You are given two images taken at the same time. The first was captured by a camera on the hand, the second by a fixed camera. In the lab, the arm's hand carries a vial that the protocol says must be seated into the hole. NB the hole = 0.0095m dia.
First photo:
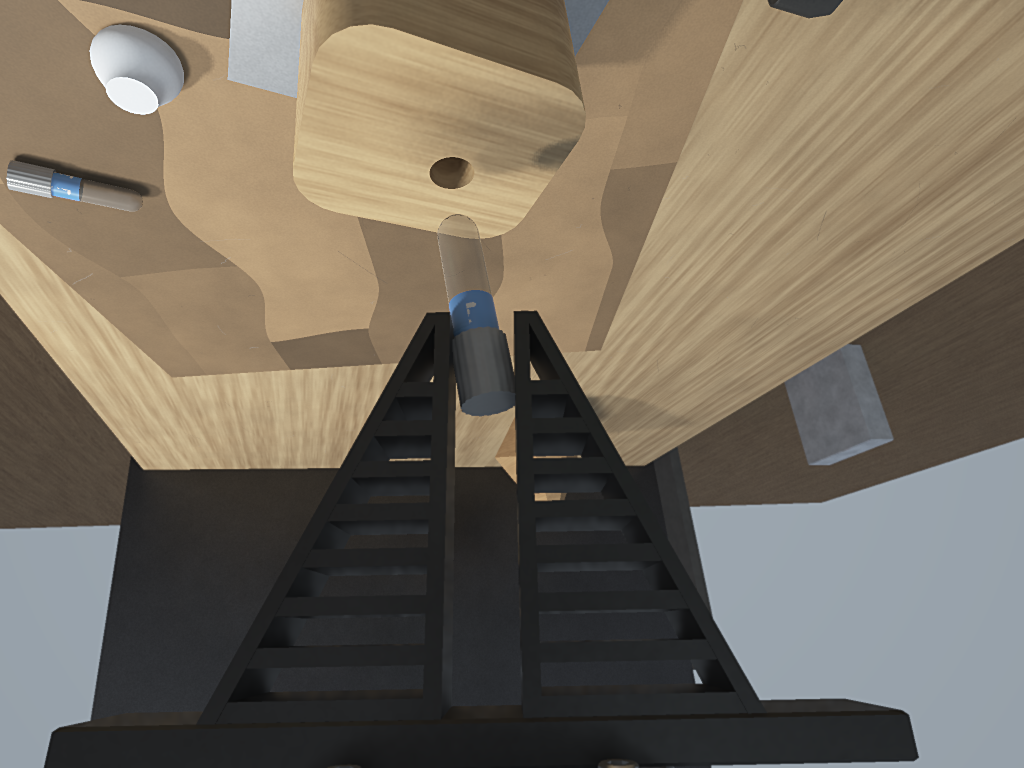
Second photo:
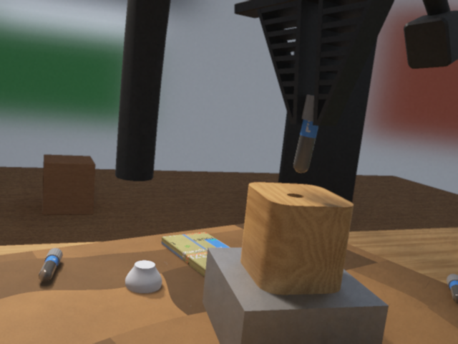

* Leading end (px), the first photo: [455, 219]
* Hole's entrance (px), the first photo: [452, 173]
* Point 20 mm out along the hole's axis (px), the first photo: [457, 252]
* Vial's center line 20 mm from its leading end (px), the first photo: [471, 302]
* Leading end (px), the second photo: [299, 172]
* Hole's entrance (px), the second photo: [295, 195]
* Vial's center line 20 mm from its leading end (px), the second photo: [307, 136]
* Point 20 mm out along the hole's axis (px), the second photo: [300, 159]
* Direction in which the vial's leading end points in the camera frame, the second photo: [-0.18, 0.96, 0.23]
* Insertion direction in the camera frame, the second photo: [-0.10, 0.98, 0.18]
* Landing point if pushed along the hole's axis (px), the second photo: [296, 195]
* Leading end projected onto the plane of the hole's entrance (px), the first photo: [451, 170]

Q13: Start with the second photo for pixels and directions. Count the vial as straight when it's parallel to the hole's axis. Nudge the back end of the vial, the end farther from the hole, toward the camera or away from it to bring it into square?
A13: Away from it

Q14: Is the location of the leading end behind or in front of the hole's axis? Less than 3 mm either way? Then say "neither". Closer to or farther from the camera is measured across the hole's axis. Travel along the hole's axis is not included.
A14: neither

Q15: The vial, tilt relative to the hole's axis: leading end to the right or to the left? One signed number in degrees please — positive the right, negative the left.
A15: -5

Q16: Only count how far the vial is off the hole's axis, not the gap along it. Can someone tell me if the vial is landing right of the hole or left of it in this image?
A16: It's landing right of it.

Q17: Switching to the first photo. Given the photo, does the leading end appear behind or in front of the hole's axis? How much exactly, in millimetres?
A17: 1.0 mm in front

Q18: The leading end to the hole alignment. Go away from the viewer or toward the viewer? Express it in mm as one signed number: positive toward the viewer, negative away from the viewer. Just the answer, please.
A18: -1.0
